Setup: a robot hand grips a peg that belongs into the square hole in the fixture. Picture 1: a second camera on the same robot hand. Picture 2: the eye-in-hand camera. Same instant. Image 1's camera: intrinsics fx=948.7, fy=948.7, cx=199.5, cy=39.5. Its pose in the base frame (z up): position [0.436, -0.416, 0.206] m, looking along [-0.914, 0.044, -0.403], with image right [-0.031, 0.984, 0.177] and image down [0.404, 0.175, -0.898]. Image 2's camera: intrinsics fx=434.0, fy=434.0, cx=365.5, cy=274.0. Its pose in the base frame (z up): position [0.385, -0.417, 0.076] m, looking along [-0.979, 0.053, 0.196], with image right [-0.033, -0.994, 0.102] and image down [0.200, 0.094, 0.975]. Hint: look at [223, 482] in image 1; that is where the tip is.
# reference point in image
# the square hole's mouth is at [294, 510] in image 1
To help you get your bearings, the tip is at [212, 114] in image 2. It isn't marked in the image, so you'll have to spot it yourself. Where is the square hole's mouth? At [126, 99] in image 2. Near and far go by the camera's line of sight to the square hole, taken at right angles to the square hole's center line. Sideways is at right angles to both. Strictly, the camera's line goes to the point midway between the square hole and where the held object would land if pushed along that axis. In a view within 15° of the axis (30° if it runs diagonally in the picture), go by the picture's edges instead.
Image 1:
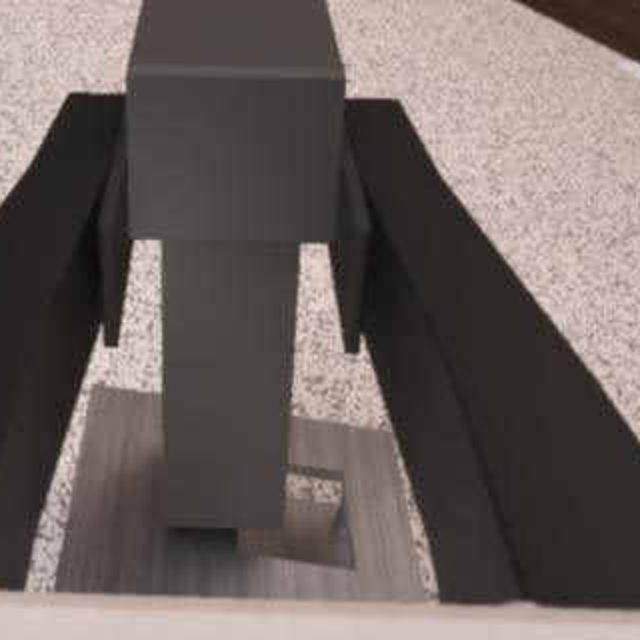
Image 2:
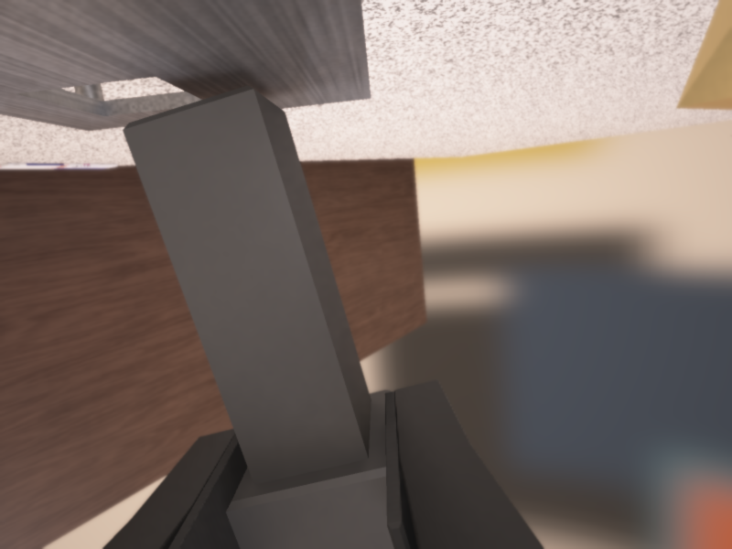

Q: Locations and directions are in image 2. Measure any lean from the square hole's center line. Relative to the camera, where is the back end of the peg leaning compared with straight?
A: Toward the camera
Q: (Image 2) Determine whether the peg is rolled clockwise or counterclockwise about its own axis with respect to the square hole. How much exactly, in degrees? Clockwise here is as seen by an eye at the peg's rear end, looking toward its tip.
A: 0 degrees
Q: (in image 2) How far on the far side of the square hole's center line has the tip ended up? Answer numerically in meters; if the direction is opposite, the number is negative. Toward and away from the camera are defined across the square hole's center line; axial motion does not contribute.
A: -0.0056
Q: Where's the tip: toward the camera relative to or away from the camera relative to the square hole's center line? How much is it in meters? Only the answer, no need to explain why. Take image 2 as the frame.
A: Toward, 0.0056 m
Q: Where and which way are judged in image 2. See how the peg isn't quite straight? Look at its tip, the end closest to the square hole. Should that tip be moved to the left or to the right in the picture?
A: Right
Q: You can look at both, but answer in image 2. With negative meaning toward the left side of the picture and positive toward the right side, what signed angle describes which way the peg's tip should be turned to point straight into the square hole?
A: +9°
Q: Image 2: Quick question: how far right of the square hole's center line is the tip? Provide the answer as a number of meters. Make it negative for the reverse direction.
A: +0.0132
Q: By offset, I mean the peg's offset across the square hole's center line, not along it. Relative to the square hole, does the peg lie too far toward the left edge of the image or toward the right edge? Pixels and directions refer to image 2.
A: It lies too far toward the right edge.
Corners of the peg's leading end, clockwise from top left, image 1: [174, 440], [273, 443], [277, 528], [169, 525]
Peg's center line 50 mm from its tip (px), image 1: [229, 262]
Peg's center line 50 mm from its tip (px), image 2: [298, 374]
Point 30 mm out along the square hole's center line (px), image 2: [160, 269]
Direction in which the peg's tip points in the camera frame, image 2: [-0.27, -0.94, -0.19]
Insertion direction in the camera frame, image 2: [-0.10, -0.98, -0.20]
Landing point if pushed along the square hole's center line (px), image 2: [208, 90]
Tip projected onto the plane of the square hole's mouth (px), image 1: [219, 497]
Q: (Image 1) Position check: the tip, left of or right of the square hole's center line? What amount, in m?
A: Left, 0.0139 m
